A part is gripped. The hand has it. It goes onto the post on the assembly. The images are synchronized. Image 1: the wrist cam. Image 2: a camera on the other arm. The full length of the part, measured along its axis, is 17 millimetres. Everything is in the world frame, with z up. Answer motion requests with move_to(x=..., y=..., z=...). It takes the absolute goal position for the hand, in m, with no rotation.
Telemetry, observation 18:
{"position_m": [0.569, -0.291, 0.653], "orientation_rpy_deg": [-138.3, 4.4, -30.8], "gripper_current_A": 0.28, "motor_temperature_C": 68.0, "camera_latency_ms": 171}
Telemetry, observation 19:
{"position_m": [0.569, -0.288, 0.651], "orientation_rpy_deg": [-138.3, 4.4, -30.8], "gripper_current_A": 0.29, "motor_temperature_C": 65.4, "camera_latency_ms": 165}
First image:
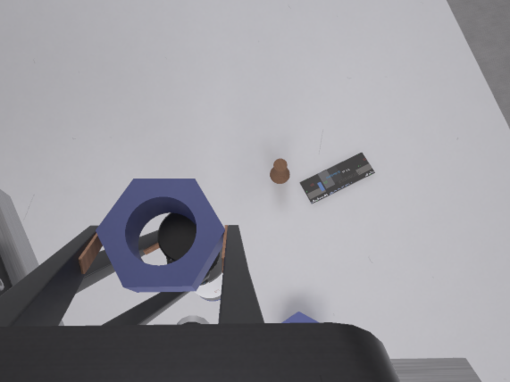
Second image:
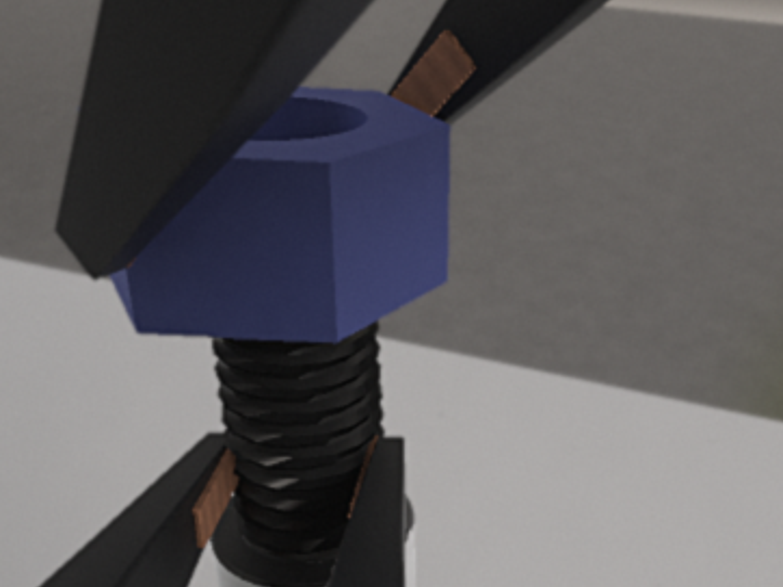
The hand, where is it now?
[0.569, -0.288, 0.651]
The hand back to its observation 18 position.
move_to(x=0.569, y=-0.291, z=0.653)
